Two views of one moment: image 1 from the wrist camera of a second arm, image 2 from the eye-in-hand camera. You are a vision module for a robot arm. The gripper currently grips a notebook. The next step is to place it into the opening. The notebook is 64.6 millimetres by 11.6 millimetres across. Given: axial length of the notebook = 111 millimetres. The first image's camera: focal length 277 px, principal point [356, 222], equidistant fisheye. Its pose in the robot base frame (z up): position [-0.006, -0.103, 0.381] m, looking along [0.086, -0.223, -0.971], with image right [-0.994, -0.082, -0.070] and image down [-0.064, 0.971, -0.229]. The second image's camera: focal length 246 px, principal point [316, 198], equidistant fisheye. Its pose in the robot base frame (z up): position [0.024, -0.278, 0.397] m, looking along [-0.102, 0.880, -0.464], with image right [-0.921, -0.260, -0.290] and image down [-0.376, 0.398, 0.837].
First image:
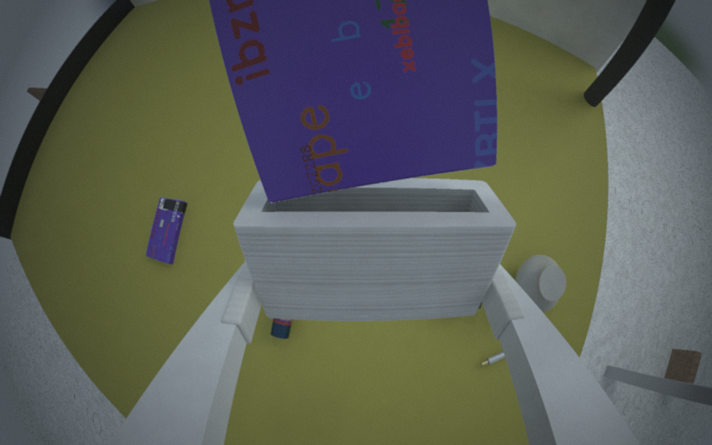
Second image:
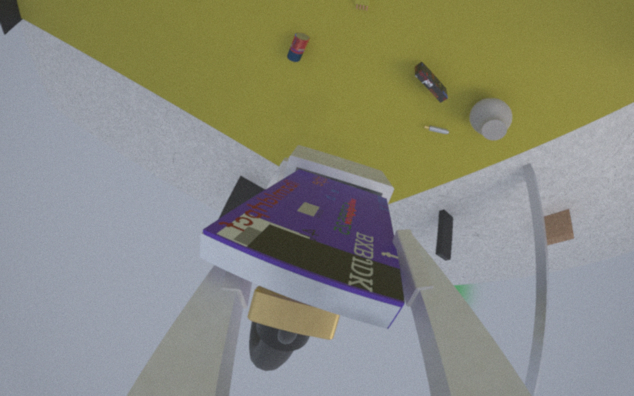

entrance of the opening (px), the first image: [377, 198]
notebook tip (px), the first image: [382, 175]
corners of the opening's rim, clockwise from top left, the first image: [272, 188], [474, 189], [489, 212], [261, 212]
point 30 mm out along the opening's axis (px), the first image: [381, 95]
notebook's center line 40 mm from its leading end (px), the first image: [356, 30]
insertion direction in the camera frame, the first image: [0.00, 0.80, 0.60]
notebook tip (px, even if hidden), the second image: [340, 190]
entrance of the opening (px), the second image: [337, 188]
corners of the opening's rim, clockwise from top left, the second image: [296, 166], [383, 193], [376, 208], [291, 183]
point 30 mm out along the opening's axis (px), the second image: [339, 205]
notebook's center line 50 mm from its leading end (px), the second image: [328, 215]
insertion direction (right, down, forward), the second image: [0.05, -0.38, 0.92]
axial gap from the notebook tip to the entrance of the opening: 7 mm
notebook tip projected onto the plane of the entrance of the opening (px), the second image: [339, 187]
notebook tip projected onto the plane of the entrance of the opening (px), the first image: [381, 196]
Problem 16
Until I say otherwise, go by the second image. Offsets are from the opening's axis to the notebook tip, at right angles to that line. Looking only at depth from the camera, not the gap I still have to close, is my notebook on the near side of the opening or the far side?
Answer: It's on the near side.
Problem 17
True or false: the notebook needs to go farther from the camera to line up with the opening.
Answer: True
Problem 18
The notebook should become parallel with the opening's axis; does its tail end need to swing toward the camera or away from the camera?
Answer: away
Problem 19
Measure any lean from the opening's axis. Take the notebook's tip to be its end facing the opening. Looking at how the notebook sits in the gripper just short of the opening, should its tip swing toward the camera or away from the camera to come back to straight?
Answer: Its tip should swing 7° toward the camera.
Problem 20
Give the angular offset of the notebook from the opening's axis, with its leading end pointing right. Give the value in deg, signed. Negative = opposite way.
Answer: 8
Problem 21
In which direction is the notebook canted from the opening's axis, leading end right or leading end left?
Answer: right
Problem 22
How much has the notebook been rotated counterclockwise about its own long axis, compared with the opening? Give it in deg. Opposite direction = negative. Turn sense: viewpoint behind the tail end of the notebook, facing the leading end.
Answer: 2
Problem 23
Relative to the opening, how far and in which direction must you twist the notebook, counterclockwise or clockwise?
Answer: Twist it 2° clockwise.
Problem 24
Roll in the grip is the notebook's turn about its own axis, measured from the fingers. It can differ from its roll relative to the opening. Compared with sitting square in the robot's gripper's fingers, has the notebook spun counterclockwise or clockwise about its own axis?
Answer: clockwise
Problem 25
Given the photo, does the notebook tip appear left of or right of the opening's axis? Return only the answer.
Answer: right
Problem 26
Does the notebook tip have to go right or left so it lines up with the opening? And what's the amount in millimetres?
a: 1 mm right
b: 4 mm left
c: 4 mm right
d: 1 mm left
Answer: d
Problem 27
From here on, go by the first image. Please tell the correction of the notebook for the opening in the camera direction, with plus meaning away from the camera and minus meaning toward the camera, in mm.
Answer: -1 mm
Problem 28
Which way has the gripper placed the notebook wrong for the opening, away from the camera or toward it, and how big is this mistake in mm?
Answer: Away from the camera, 1 mm.
